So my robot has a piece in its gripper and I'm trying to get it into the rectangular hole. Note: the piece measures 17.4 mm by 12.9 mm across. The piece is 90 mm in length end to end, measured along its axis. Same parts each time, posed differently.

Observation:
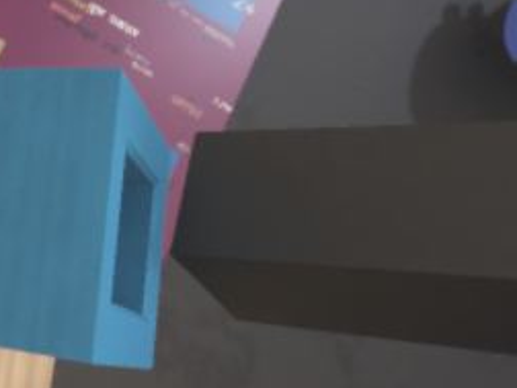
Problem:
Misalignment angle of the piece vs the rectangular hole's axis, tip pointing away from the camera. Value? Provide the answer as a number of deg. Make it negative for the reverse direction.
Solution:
+16
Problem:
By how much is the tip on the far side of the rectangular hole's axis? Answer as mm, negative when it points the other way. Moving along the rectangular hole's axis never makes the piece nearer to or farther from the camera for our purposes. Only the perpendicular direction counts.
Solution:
+6.0
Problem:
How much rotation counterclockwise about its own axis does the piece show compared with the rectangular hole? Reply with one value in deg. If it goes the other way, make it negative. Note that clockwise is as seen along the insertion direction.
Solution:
-14
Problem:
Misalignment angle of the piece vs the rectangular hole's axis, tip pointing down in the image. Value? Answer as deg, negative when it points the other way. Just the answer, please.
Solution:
+2
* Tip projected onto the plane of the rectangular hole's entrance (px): (150, 223)

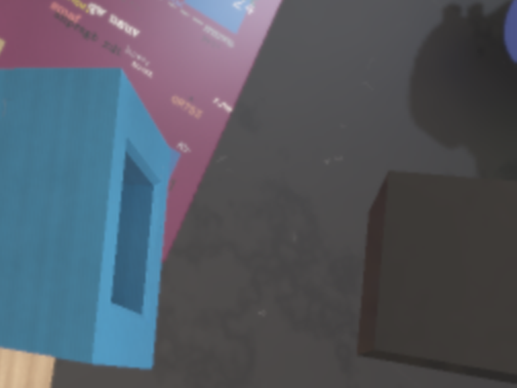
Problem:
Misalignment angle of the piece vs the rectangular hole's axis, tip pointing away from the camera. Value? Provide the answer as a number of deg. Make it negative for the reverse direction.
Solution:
-1
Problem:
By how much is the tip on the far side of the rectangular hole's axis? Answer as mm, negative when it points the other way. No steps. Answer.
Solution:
-6.5
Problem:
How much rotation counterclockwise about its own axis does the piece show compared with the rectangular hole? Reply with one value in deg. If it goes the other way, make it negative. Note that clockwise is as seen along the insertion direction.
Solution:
0
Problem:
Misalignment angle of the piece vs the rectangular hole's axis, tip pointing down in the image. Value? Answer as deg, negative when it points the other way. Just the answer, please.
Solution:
-2
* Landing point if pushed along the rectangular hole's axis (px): (124, 246)

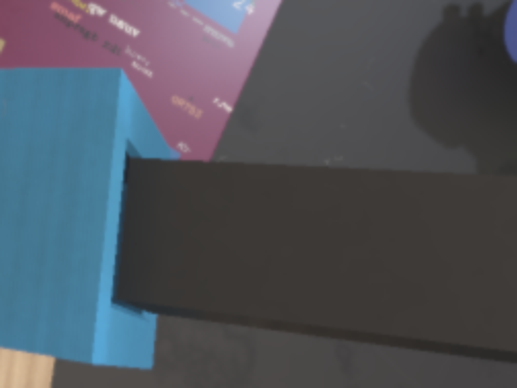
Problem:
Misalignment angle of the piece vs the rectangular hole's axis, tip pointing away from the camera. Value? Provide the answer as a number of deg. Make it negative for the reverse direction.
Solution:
0
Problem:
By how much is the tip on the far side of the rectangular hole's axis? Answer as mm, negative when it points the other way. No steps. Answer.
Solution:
+0.1
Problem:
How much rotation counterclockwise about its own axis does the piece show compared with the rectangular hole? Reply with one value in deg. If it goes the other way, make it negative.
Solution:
0
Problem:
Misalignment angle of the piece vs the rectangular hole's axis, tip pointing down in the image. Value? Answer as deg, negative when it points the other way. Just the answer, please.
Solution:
0
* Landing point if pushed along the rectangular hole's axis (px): (138, 240)

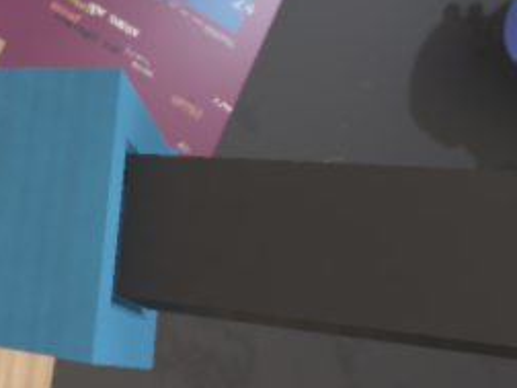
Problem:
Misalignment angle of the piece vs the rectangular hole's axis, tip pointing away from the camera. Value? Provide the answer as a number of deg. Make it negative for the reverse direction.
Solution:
0
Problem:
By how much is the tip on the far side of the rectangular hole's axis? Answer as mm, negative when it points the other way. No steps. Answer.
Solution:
0.0
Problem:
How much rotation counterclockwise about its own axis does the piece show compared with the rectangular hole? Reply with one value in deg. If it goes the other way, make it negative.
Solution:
0
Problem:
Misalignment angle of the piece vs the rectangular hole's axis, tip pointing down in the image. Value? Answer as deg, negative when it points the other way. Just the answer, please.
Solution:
0
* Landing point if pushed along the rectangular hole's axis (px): (138, 237)

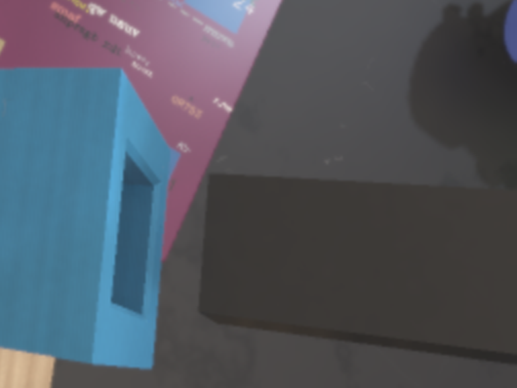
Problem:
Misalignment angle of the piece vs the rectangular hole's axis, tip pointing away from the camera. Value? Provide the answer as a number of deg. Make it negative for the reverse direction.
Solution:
0
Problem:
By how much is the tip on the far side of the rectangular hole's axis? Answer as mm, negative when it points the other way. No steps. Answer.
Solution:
+5.8
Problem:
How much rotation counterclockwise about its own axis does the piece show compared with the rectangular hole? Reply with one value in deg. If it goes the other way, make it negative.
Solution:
0
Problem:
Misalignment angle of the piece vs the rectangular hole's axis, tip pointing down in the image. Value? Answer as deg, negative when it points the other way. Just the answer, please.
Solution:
0
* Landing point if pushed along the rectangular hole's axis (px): (148, 247)

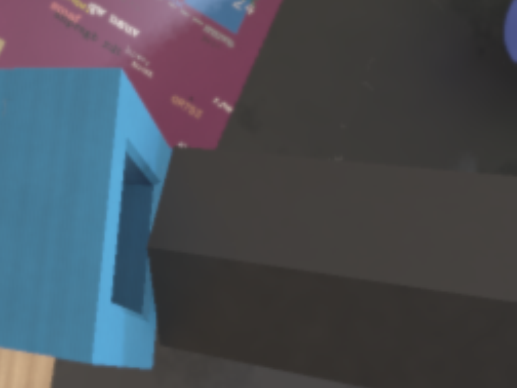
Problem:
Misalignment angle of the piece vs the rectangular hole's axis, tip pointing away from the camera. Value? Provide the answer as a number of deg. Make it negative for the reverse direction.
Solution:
+1
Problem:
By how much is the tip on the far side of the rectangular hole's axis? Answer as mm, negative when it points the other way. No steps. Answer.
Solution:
+5.7
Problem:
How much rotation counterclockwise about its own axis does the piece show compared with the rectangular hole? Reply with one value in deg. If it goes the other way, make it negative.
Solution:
-29
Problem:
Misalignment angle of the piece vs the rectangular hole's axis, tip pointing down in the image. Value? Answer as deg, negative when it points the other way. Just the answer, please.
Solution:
-3
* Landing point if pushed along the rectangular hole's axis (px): (148, 246)

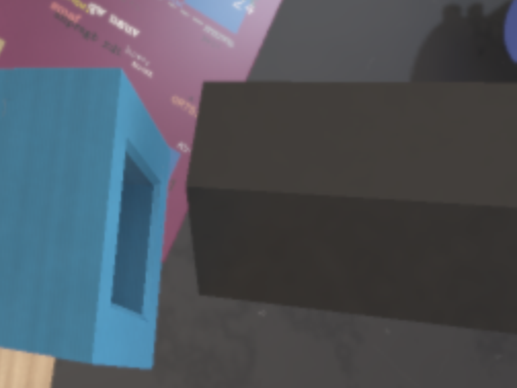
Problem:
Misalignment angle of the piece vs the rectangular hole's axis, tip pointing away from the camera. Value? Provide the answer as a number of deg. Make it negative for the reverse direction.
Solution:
0
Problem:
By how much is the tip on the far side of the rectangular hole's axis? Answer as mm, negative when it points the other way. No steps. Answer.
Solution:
+1.8
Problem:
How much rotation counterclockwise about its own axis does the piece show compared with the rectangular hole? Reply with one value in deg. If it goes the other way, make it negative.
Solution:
-27
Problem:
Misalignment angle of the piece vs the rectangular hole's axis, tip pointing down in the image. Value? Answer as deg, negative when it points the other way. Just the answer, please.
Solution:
0
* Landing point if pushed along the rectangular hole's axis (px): (145, 187)
